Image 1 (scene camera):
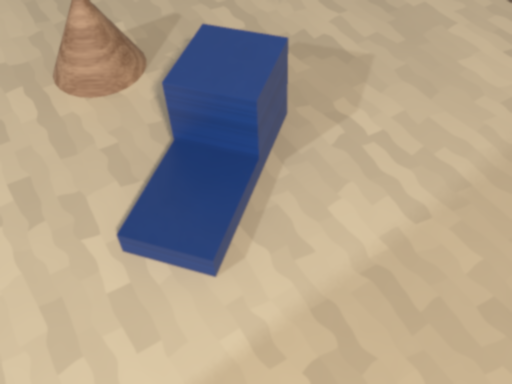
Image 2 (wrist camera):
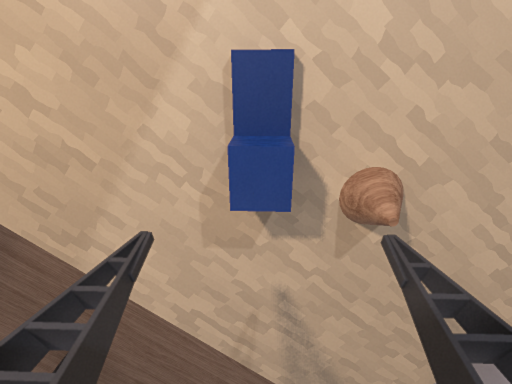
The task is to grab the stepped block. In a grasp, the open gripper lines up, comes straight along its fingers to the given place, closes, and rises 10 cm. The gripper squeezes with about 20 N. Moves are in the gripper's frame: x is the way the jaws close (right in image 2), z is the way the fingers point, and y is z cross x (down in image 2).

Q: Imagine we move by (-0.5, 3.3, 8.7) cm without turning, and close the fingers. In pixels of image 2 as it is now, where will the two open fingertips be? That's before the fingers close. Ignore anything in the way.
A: (194, 183) and (327, 184)

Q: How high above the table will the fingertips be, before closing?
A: 1.0 cm

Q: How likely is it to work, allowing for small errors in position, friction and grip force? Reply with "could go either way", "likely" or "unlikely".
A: likely

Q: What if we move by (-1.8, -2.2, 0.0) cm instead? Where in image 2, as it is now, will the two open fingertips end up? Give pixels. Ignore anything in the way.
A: (98, 199) and (351, 201)

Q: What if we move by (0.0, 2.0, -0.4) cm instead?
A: (160, 268) and (373, 272)

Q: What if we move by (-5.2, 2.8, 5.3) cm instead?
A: (116, 205) and (267, 207)

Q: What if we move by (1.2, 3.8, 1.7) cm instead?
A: (197, 258) and (374, 261)
